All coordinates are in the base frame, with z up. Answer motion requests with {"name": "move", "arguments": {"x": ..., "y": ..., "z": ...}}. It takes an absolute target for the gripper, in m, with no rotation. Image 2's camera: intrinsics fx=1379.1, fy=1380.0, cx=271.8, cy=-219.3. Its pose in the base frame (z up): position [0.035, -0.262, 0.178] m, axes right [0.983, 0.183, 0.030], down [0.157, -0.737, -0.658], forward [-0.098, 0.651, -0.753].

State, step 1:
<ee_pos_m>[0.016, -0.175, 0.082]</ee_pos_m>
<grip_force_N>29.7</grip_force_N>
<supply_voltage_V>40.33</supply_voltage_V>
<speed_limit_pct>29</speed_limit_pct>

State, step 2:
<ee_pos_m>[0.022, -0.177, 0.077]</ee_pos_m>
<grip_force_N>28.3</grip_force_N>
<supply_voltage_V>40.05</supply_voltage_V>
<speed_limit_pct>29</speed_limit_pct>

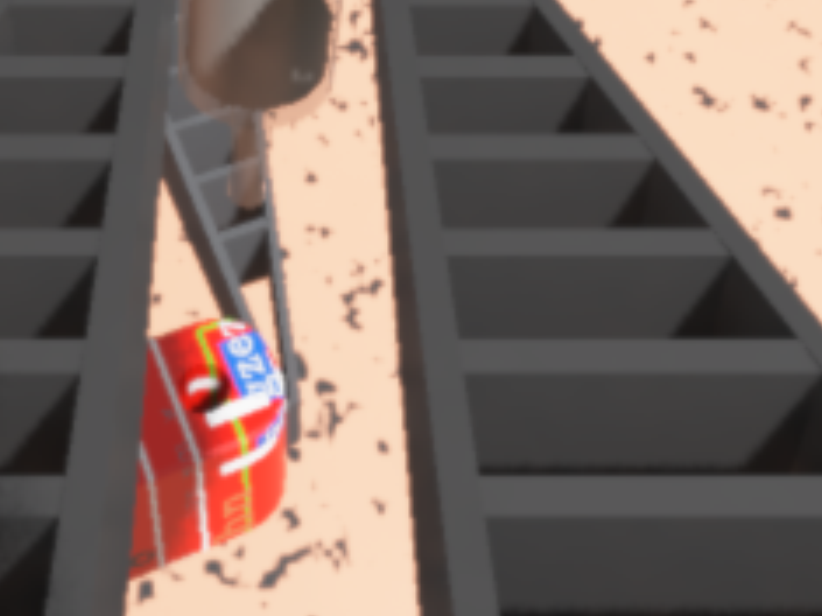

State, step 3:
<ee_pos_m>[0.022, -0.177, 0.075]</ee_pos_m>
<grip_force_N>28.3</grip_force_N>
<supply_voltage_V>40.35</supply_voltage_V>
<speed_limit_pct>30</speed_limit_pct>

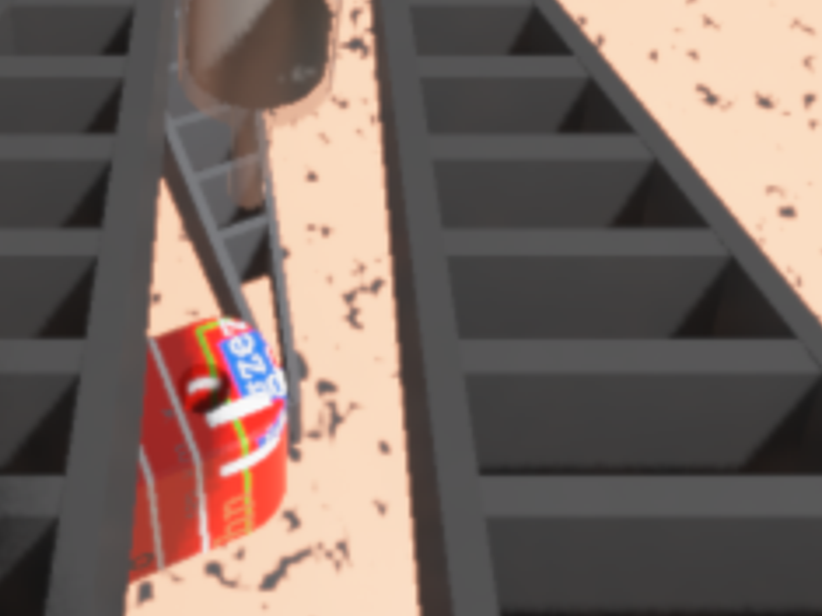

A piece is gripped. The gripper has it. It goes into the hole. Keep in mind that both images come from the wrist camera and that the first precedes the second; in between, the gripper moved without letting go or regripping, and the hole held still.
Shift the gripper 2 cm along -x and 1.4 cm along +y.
{"name": "move", "arguments": {"x": 0.002, "y": -0.163, "z": 0.075}}
